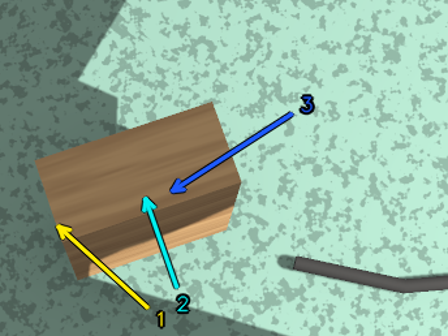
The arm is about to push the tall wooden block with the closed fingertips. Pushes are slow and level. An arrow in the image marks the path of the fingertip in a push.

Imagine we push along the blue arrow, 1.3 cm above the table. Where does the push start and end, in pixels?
From (291, 114) to (172, 190)

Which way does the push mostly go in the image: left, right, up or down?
left

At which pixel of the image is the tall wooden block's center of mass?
(139, 198)

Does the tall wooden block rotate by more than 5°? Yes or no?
No
